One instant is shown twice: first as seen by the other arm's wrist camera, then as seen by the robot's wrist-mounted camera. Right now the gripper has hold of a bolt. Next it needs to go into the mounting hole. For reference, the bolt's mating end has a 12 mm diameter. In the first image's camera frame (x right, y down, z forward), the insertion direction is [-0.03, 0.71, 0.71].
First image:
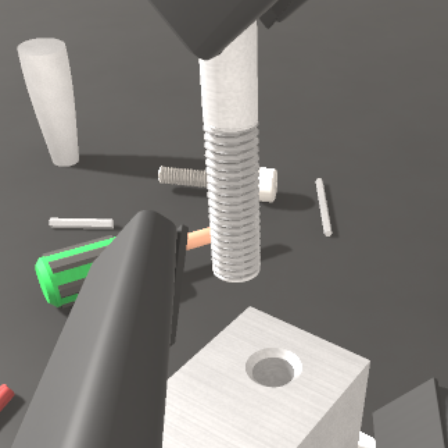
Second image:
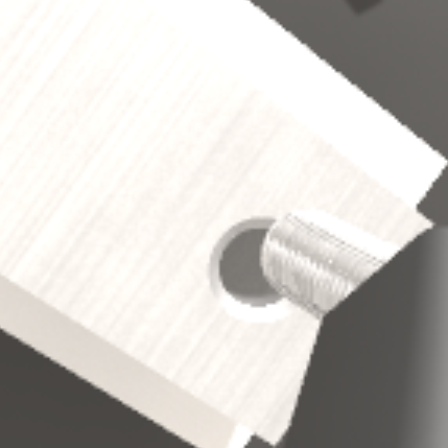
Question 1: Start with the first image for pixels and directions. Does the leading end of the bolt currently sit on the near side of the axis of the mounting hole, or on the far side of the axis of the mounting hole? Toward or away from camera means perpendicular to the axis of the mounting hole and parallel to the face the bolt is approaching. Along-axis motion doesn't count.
Near side
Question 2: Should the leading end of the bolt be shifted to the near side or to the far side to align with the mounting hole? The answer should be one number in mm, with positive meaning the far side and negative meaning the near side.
3.2
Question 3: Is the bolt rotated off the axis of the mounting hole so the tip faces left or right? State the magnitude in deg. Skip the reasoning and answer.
0°
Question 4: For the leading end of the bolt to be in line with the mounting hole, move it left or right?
Right
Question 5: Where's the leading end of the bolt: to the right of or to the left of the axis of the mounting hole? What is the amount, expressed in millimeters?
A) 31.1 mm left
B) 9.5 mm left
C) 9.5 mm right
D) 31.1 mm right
B
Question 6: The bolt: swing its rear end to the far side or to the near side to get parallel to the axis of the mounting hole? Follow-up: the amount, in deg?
Near side, 4°
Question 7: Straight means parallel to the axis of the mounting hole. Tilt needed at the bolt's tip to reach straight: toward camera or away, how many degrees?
Away, 4°
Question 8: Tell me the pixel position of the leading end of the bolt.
[236, 270]
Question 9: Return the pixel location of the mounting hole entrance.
[273, 366]
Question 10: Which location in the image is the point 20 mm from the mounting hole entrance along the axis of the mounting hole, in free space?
[274, 313]
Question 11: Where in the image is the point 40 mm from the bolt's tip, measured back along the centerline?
[230, 106]
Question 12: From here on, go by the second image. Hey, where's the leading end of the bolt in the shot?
[304, 254]
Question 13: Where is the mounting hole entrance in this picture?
[262, 270]
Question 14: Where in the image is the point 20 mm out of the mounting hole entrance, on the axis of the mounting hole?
[295, 299]
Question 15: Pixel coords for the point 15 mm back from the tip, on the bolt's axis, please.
[345, 277]
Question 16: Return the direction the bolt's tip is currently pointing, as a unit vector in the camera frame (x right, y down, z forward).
[-0.45, -0.29, 0.85]
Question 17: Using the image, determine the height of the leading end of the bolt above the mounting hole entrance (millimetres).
36.4 mm
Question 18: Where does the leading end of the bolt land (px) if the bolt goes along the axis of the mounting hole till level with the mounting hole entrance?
[240, 208]
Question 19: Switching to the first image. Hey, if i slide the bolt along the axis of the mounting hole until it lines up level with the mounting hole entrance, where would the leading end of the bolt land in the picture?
[240, 375]
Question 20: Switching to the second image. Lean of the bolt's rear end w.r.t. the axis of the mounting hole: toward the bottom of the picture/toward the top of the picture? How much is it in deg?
0°
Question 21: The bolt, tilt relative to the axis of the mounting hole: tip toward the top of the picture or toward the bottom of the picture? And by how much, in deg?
0°
